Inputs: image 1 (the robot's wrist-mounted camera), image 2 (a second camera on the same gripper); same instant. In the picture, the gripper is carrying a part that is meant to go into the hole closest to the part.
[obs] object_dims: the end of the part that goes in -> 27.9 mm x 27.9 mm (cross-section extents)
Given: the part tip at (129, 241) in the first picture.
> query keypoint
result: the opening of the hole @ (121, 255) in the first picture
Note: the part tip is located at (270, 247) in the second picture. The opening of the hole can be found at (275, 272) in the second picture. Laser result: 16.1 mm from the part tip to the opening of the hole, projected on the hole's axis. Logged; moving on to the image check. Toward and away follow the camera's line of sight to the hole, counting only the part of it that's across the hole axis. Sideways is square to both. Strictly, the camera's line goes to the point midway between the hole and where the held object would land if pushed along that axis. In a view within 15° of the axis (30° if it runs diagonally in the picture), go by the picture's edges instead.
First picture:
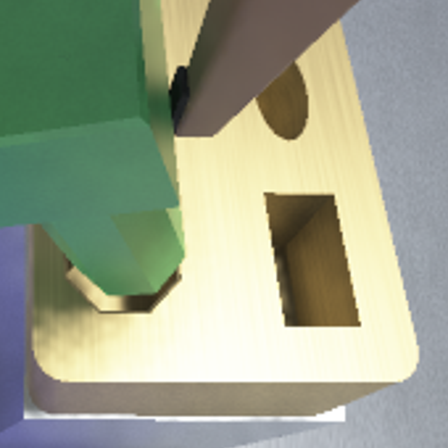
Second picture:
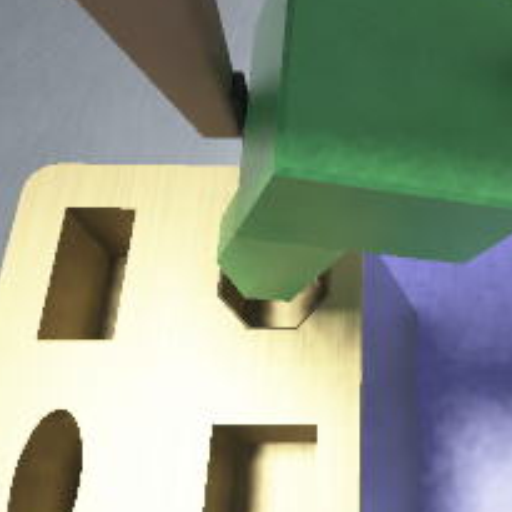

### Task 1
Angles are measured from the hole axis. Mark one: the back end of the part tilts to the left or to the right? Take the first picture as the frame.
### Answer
left
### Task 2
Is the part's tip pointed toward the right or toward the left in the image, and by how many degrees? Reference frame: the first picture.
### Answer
Toward the right, 18°
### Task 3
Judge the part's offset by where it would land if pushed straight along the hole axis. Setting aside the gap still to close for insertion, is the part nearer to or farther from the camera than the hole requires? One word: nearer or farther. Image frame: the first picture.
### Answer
nearer
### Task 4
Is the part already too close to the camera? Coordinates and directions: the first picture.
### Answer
Yes
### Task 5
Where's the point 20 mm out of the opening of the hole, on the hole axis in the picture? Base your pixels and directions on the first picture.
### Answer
(131, 229)
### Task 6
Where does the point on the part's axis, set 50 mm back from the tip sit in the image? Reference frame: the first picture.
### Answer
(80, 157)
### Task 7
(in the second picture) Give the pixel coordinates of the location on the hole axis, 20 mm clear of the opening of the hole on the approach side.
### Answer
(268, 249)
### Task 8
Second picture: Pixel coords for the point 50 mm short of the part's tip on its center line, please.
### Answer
(326, 178)
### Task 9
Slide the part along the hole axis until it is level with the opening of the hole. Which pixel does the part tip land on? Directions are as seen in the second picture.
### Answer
(276, 266)
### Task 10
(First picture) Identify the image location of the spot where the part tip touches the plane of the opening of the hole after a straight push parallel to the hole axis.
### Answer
(121, 261)
